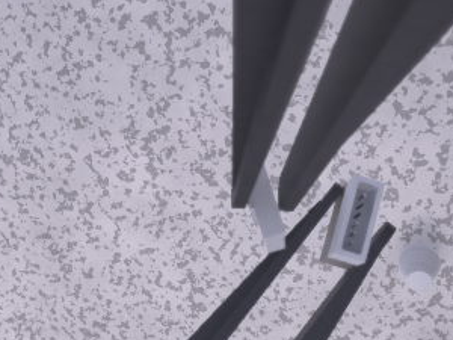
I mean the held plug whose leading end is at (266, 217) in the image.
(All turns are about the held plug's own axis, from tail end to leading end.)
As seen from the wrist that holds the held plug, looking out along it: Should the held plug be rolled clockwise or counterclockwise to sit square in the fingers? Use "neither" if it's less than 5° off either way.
Clockwise

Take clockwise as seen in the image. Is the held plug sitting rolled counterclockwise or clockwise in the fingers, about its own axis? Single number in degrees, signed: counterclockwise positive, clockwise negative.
+17

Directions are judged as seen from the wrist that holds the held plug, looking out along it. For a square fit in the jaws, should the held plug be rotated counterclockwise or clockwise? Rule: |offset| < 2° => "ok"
Clockwise
